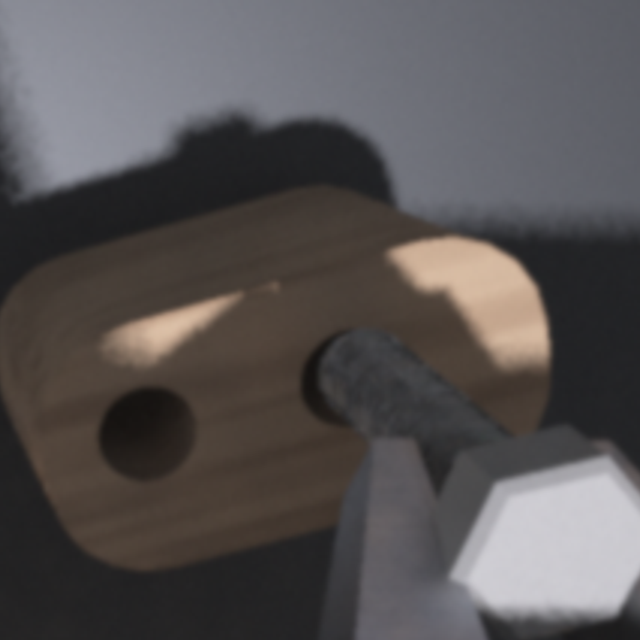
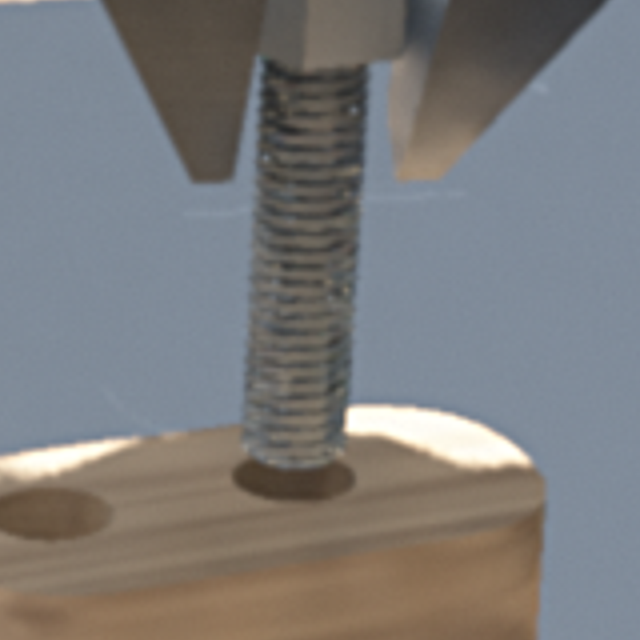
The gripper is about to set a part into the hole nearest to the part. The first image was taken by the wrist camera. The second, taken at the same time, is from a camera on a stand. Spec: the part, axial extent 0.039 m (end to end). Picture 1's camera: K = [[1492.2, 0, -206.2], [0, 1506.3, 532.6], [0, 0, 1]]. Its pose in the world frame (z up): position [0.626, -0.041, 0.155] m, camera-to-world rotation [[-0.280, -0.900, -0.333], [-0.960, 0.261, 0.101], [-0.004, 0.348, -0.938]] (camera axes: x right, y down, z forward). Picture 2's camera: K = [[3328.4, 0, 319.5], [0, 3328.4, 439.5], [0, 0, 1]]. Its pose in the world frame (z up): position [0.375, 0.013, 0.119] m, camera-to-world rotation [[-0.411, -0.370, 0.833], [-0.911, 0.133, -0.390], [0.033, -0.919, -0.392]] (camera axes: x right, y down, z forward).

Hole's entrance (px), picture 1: [350, 378]
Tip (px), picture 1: [360, 368]
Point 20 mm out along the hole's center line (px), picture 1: [437, 442]
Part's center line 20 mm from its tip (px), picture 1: [450, 452]
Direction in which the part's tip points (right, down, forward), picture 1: [-0.01, -0.42, 0.91]
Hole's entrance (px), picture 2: [294, 477]
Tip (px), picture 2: [293, 445]
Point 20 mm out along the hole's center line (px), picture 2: [302, 218]
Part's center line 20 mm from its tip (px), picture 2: [307, 195]
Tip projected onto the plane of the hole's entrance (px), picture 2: [292, 469]
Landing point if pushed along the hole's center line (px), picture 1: [353, 363]

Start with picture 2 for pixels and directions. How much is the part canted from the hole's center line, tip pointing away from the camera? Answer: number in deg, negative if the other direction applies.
5

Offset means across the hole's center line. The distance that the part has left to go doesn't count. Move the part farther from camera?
No

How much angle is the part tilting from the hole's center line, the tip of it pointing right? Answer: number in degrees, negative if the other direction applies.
-1

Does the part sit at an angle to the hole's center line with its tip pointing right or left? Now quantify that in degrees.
1° left

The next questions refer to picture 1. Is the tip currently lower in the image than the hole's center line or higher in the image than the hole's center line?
Higher

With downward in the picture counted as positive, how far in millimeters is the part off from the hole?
-1.4 mm
